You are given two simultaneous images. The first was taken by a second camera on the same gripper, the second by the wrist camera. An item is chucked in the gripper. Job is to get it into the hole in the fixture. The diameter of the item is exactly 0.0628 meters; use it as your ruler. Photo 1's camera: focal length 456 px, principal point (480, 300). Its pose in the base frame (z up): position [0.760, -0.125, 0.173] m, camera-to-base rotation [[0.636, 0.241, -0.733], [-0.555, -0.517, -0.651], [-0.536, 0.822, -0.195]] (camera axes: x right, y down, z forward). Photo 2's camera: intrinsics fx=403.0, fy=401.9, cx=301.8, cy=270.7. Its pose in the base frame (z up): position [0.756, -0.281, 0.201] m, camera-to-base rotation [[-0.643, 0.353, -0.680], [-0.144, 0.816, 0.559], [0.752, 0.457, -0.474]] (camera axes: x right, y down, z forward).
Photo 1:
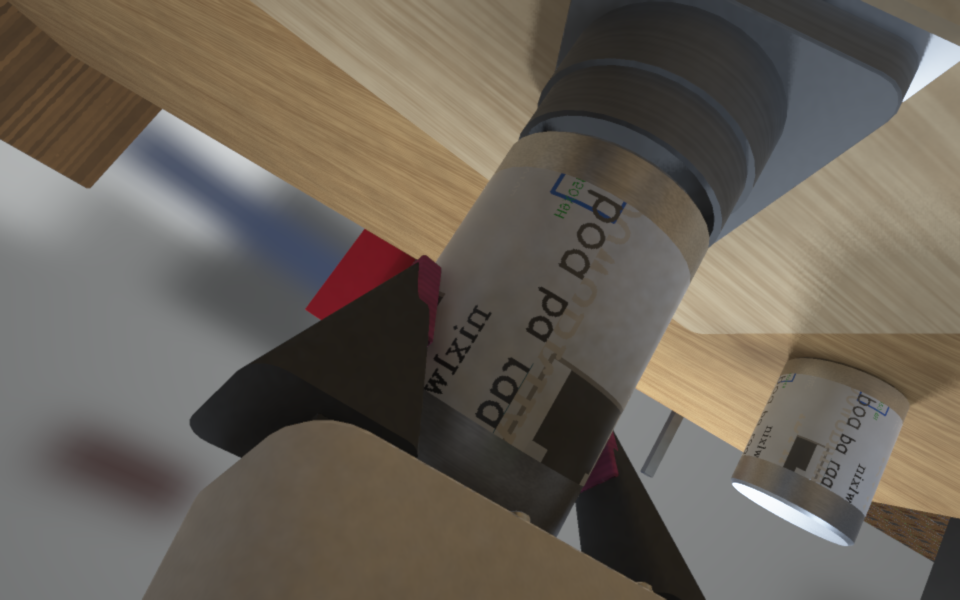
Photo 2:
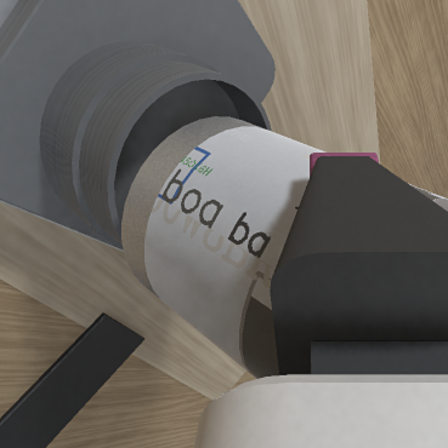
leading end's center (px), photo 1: (601, 205)
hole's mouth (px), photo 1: (609, 195)
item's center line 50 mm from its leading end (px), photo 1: (515, 351)
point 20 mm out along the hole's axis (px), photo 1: (578, 245)
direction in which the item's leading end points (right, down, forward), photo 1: [0.52, -0.83, 0.19]
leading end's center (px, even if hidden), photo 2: (208, 212)
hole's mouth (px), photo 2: (204, 180)
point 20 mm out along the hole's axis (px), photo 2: (244, 202)
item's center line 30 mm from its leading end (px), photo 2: (273, 250)
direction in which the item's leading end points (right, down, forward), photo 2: [-0.75, -0.44, 0.49]
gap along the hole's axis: 0.93 cm
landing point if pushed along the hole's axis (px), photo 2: (191, 202)
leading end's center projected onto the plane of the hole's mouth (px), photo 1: (616, 181)
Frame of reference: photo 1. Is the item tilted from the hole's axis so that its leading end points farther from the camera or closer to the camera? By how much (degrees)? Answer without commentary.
closer, 1 degree
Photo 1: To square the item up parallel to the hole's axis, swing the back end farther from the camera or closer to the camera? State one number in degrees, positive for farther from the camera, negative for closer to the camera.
-1
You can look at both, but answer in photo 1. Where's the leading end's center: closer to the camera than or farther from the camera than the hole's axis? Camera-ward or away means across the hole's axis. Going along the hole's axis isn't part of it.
closer
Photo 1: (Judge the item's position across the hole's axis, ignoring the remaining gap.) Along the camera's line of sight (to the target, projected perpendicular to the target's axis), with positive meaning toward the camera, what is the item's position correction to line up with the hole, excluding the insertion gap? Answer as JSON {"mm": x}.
{"mm": -8.8}
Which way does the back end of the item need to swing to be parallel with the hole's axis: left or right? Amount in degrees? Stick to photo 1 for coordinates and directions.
left, 1 degree
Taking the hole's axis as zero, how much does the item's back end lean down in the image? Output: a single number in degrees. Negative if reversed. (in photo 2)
-1
